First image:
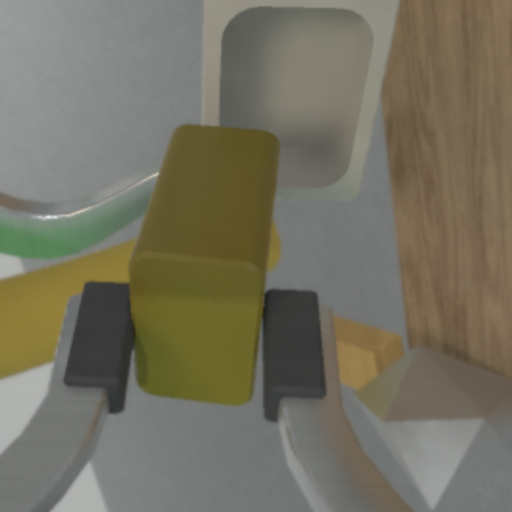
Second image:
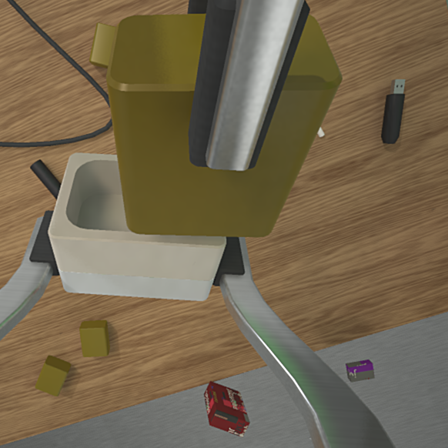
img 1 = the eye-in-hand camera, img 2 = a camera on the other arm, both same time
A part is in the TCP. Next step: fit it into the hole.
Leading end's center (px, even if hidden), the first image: [222, 198]
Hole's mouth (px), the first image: [289, 106]
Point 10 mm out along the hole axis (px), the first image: [292, 142]
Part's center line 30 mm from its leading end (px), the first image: [196, 328]
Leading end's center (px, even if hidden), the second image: [197, 200]
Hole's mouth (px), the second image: [140, 194]
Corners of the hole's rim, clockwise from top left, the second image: [79, 158], [207, 165], [213, 236], [61, 227]
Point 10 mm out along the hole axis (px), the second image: [141, 161]
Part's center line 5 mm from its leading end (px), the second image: [199, 184]
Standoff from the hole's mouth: 10 mm
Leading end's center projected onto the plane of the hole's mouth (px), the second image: [191, 230]
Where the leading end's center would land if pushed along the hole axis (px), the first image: [224, 163]

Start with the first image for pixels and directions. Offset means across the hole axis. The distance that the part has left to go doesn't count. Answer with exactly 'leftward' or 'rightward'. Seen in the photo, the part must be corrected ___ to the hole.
rightward

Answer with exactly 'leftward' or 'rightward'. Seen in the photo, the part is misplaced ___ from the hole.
leftward

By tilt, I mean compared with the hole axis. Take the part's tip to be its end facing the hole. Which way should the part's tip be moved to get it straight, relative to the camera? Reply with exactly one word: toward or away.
toward

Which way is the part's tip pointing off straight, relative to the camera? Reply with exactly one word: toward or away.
away

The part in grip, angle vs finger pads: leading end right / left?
Right

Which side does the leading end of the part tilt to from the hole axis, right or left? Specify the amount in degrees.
Right, 5°

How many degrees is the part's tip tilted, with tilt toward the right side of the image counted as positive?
5°

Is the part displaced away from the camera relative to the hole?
Yes

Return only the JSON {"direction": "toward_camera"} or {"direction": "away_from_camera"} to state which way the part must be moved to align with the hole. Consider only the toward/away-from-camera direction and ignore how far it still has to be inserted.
{"direction": "toward_camera"}

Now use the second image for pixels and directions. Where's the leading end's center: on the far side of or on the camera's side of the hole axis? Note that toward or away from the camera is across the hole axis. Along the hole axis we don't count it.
Camera's side
